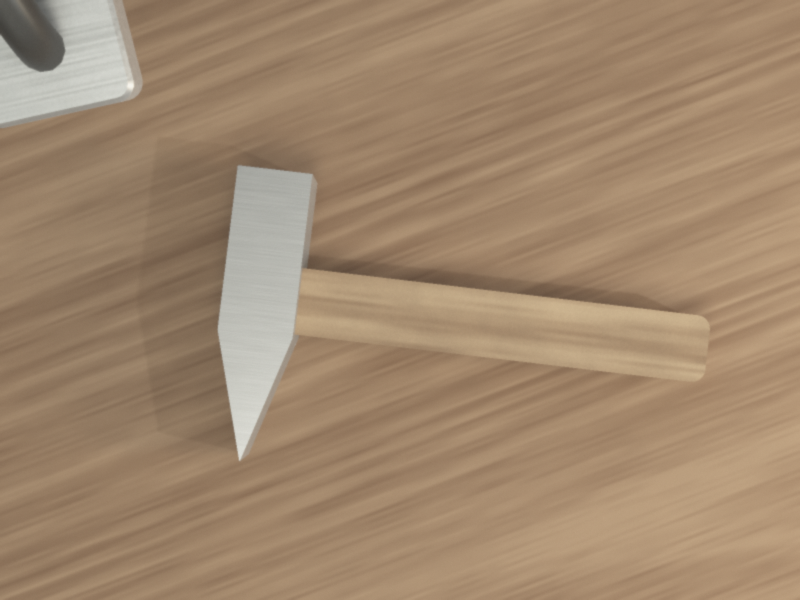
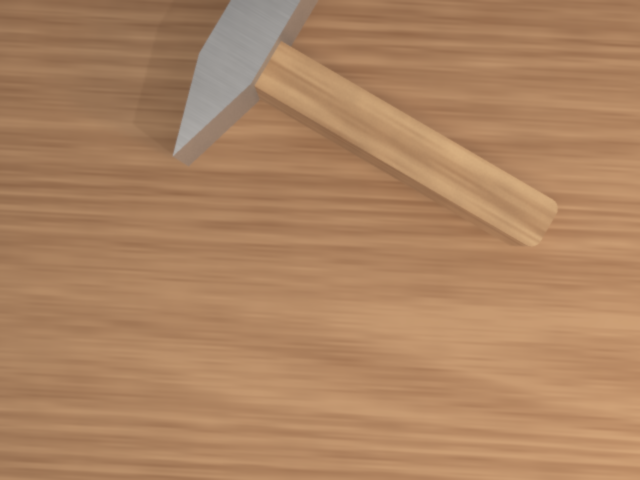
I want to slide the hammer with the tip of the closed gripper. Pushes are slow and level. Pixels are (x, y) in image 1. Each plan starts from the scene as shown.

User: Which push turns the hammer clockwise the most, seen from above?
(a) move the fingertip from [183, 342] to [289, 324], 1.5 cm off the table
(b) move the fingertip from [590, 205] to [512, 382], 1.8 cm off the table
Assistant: (b)

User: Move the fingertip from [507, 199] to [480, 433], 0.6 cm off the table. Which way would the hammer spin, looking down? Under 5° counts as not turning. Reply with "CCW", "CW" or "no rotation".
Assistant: CW

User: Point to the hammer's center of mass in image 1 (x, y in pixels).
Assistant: [285, 290]

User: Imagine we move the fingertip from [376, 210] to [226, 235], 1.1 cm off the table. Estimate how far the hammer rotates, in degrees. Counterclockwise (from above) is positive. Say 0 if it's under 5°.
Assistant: 41

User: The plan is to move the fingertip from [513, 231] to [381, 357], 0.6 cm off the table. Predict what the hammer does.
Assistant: It slides, and turns clockwise by about 35° (seen from above).

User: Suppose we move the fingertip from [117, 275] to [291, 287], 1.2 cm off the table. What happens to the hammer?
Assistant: It slides along with almost no turn.

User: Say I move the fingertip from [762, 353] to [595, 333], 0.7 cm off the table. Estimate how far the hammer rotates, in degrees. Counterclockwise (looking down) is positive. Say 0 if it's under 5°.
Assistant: 0
